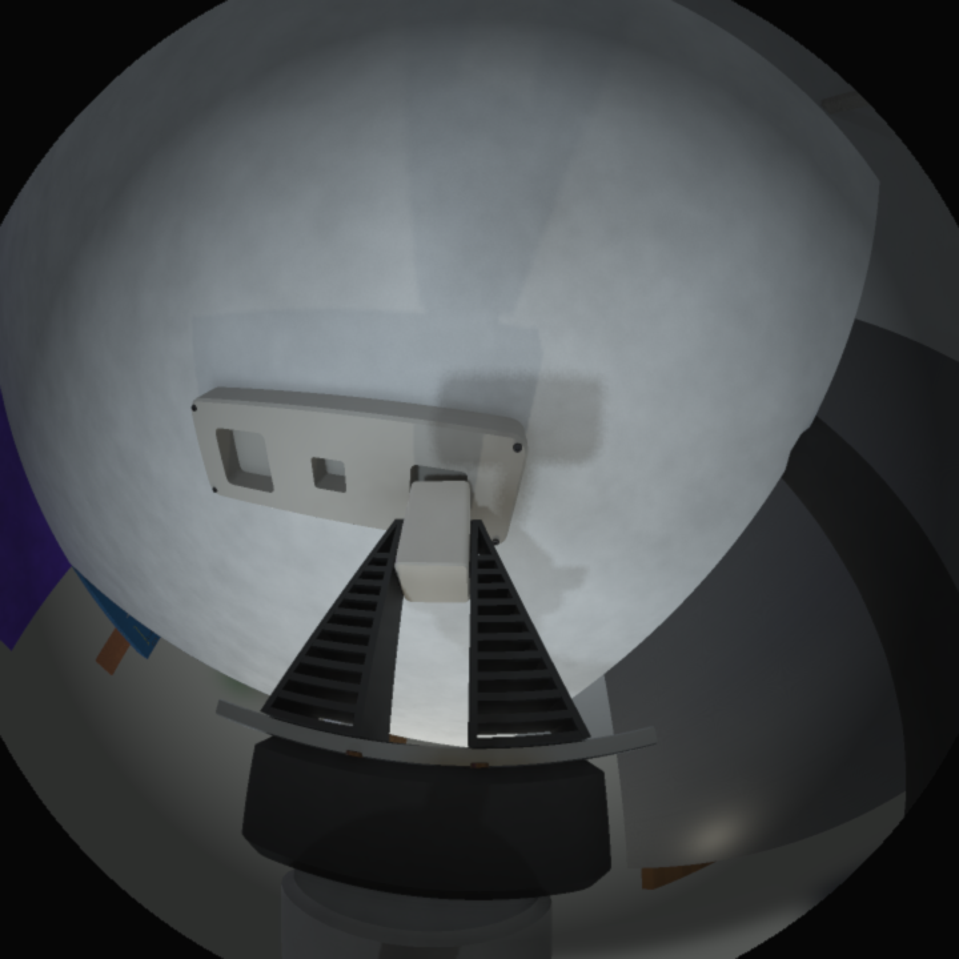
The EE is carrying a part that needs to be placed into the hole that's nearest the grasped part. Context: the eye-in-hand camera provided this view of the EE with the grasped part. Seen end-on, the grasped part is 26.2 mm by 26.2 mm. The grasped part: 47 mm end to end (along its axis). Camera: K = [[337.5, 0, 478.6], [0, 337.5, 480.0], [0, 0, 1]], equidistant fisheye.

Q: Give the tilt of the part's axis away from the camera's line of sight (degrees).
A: 42

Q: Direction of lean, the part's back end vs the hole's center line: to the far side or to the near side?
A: far side

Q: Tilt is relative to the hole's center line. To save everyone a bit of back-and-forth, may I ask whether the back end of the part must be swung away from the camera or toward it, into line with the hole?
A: Toward

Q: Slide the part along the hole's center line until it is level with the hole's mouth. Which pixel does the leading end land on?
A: (443, 497)

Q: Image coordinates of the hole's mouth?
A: (437, 492)

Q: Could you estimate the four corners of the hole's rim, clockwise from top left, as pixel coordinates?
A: (410, 464), (468, 472), (461, 518), (408, 510)

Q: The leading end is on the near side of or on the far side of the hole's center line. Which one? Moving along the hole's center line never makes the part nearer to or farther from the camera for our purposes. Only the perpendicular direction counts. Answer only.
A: far side

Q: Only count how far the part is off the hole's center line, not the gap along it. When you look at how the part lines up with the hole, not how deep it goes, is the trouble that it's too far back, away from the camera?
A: Yes

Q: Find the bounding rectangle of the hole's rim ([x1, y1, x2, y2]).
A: [408, 464, 468, 518]

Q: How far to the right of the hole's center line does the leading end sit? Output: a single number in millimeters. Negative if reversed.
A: 3

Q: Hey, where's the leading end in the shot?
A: (442, 502)

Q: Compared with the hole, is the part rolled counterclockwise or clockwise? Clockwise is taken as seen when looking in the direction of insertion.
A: counterclockwise

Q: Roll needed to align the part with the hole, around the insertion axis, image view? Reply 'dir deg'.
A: cw 8

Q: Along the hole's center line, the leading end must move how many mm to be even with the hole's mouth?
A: 4 mm

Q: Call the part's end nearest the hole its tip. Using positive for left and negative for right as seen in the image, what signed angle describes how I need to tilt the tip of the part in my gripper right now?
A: -5°
